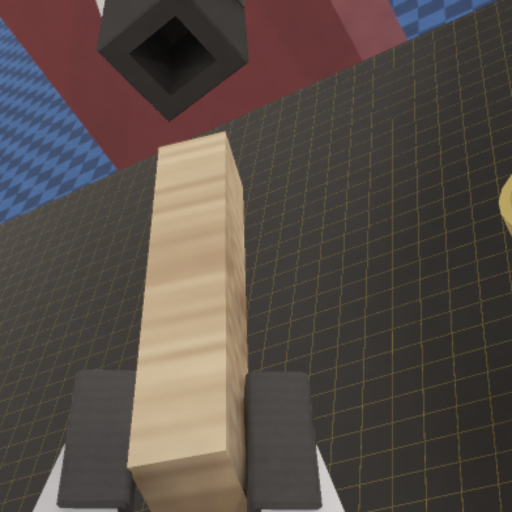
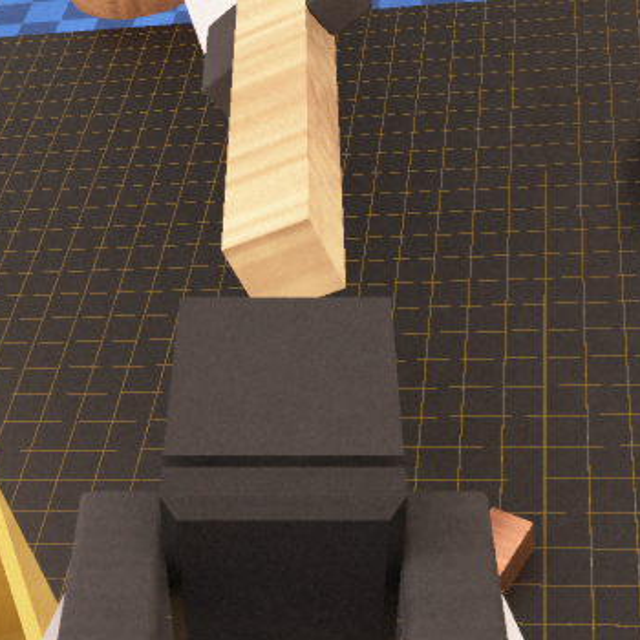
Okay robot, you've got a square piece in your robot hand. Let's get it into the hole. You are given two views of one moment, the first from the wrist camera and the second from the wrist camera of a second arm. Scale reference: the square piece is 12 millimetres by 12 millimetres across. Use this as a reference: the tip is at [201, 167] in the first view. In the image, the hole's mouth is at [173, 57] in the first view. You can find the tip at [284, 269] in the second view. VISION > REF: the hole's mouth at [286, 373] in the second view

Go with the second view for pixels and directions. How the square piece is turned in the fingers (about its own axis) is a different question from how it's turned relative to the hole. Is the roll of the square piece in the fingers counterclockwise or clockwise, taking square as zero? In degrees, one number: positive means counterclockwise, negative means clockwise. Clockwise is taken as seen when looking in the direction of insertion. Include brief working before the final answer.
Across its tip, its midline runs from [242, 284] to [327, 253]
Square in the fingers, that would run from [249, 293] to [320, 244]
So it's rolled about 17° counterclockwise
Answer: +17

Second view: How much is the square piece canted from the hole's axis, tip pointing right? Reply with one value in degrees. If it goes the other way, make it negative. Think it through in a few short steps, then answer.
Tip at [284, 269]
50 mm back along its center line: [286, 67]
If it were straight, that would be at [287, 77]
The difference has a component of 1.2 px left
At about 6.45 px/mm, that's 1.2 / 6.45 = 0.2 mm
Its tail end leans asin(0.2 / 50) = 0° that way
Answer: 0

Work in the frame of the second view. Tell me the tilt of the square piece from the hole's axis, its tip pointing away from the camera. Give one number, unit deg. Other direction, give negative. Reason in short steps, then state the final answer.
Tip at [284, 269]
50 mm back along its center line: [286, 67]
If it were straight, that would be at [287, 77]
The difference has a component of 9.8 px closer to the camera
At about 5.91 px/mm, that's 9.8 / 5.91 = 1.7 mm
Its tail end leans asin(1.7 / 50) = 2° that way, so its tip points farther from the camera
Answer: +2

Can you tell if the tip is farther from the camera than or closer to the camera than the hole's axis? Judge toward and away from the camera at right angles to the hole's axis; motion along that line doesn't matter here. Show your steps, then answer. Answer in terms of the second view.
The second view: tip at [284, 269], hole at [286, 373]
The first view: tip at [201, 167], hole at [173, 57]
Let g be the gap along the axis, d the offset away from the second view's camera, and s the offset to the right in the second view
s ≈ -0.3 mm
In the second view it looks 13.3 mm out along the axis: 0.66 g - 0.75 d = 13.3
In the first view it looks 18.6 mm out along the axis: 0.47 g + 0.62 d + 0.63 s = 18.6
Solving: g = 29.3 mm, d = 8.1 mm
Answer: farther

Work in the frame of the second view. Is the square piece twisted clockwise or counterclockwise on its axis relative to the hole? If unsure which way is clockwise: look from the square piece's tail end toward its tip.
clockwise
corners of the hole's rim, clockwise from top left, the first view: [128, 53], [175, 15], [216, 60], [170, 96]
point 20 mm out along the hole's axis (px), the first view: [170, 110]
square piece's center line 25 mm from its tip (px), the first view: [198, 254]
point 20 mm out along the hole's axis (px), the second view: [287, 262]
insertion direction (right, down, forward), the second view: [0.00, 0.69, -0.72]
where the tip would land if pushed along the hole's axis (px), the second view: [282, 428]
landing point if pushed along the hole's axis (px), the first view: [201, 83]

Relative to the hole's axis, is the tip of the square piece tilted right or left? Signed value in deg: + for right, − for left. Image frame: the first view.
+1
